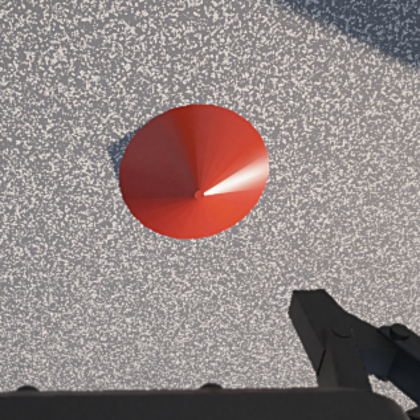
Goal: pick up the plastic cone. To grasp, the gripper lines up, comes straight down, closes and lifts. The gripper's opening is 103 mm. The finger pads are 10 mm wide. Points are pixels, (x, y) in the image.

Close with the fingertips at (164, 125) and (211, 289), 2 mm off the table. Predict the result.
A finger hits the plastic cone on the way in.
